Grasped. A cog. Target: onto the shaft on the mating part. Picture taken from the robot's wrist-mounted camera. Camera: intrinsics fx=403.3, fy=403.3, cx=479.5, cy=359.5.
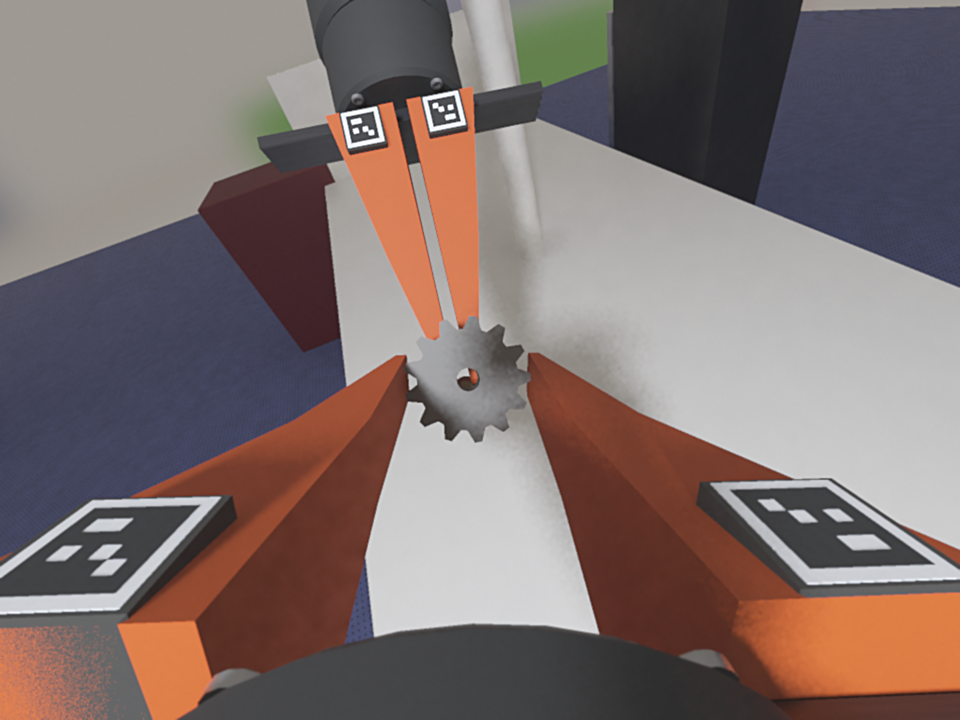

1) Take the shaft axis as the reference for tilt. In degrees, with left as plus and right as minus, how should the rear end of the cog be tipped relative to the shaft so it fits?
+3°
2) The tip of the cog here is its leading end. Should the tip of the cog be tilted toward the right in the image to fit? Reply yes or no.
yes
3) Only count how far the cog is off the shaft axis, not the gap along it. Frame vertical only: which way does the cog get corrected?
Toward the bottom
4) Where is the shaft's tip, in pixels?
(465, 389)
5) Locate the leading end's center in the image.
(466, 377)
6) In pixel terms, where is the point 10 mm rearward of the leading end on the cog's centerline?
(468, 379)
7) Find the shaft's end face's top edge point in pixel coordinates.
(465, 381)
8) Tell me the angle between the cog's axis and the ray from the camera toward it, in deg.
5°
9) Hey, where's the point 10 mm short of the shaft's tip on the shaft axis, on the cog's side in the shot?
(465, 389)
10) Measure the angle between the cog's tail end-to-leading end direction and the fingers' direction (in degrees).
17°
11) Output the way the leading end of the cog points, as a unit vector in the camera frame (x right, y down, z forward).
[-0.09, -0.02, 1.00]
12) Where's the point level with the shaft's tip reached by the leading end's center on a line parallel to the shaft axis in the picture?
(466, 378)
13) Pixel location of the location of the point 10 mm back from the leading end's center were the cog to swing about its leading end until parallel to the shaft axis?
(466, 377)
